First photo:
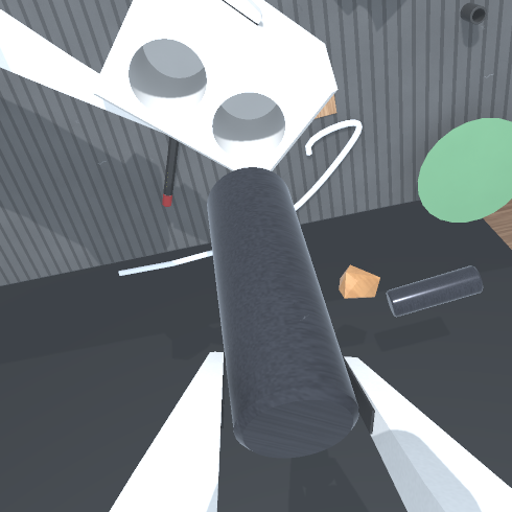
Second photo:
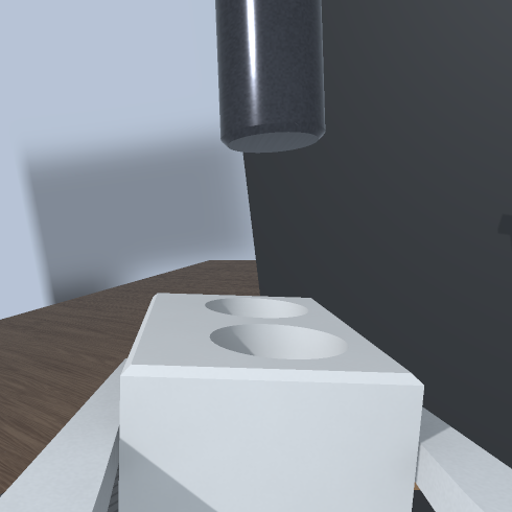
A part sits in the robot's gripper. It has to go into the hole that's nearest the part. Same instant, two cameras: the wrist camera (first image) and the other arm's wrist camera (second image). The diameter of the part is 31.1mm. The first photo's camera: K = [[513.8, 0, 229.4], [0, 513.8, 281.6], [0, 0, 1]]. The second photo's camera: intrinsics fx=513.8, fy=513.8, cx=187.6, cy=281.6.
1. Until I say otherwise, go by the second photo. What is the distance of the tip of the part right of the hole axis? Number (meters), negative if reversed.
+0.002

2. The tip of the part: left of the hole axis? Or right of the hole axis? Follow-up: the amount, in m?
Right, 0.002 m

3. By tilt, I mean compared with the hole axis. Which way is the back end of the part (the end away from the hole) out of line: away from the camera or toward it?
Away from the camera

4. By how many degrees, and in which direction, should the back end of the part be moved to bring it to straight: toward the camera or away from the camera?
5°, toward the camera

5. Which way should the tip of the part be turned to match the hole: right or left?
Left

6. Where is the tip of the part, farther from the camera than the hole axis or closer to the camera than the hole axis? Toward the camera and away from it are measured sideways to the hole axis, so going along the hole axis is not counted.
Farther

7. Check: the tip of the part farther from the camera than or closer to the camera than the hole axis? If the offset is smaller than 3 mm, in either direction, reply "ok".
ok

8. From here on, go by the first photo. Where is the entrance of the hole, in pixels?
[248, 127]

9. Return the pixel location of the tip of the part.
[248, 200]

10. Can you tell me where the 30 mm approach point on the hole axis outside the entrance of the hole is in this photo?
[248, 164]

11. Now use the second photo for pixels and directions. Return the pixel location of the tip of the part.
[272, 143]

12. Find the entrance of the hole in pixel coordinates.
[256, 306]

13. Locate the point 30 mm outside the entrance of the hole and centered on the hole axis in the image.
[261, 210]

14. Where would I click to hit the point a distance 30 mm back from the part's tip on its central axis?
[268, 41]

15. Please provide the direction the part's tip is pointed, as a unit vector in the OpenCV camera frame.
[0.04, 1.00, 0.04]

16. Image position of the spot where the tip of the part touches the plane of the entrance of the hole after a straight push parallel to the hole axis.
[263, 306]

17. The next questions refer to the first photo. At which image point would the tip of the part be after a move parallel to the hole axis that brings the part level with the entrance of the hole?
[247, 133]
